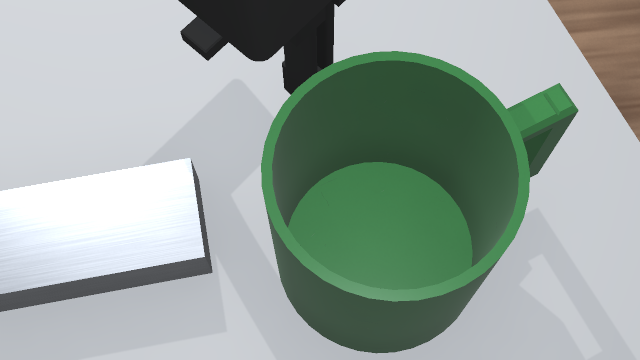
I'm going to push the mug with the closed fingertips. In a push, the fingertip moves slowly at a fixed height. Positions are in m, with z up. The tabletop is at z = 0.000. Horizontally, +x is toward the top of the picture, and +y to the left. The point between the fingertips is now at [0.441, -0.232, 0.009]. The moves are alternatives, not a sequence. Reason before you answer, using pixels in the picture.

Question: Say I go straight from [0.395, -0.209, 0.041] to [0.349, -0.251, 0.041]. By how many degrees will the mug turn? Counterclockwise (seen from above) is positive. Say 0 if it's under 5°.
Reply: Center of mass: [397, 215]
Path: [248, 161] to [358, 279]
Looking along the push, its line passes 0.028 m right of the center of mass.
Pushing on the right turns it counterclockwise.
Answer: 41

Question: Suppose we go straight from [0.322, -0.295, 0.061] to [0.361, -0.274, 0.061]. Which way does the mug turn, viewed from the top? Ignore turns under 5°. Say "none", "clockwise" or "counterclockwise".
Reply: Center of mass: [397, 215]
Path: [494, 344] to [427, 231]
Looking along the push, its line passes 0.001 m right of the center of mass.
That leaves almost no lever to turn it.
Answer: none

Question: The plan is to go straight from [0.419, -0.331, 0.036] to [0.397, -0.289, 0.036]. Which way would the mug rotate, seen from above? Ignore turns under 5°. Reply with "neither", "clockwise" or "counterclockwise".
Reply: Center of mass: [397, 215]
Path: [555, 111] to [452, 163]
Looking along the push, its line passes 0.010 m right of the center of mass.
The fingertip meets that side 57° from head-on, so it slides along it, and the force ends up near the center of mass.
Answer: neither

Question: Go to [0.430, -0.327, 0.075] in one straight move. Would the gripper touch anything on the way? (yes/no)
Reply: Path of the gripper's tip: [310, 91] to [569, 36]
Height above the table: 0.009 m to 0.075 m
Nothing is in the way.
Answer: no
